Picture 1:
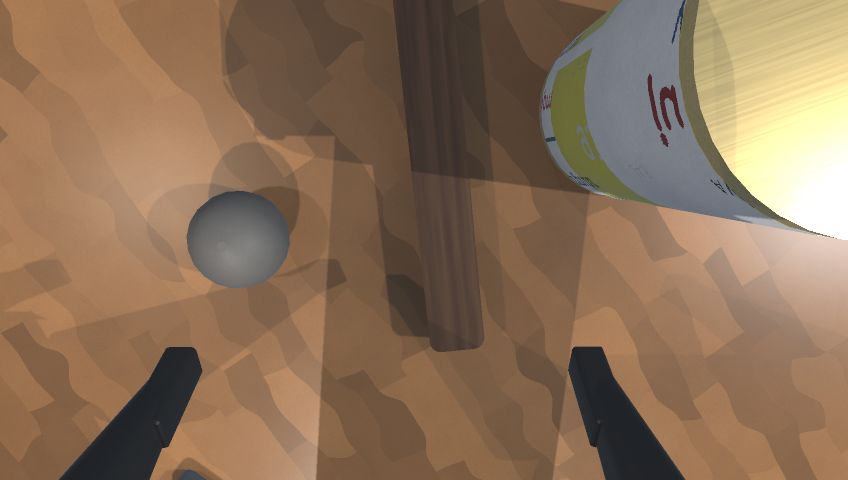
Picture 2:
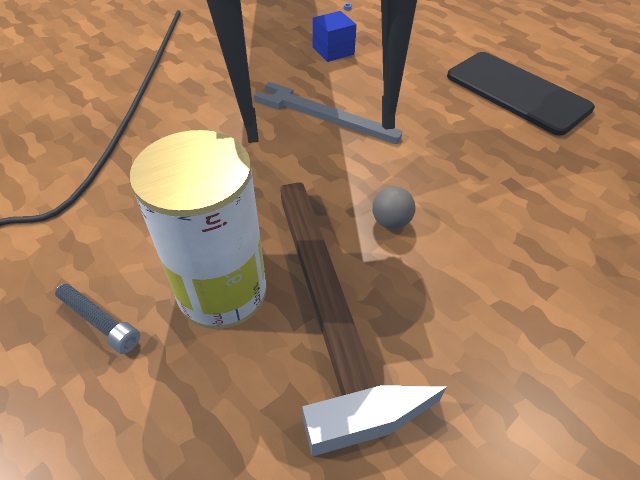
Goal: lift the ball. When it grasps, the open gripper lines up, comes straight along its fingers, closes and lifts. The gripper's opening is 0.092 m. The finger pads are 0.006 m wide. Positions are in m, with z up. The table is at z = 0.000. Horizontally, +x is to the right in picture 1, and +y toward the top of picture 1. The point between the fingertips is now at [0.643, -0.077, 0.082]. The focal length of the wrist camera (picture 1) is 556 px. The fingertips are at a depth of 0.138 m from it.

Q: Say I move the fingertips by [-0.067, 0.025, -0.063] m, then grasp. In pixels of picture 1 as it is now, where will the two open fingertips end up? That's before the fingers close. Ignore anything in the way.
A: [78, 230] and [337, 230]

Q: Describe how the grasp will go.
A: It's held firmly, and lifts cleanly.

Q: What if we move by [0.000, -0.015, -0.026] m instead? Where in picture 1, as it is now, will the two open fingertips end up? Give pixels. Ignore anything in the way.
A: [237, 375] and [545, 374]

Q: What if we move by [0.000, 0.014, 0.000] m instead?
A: [197, 304] and [571, 303]

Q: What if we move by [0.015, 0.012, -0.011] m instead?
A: [268, 302] and [615, 301]
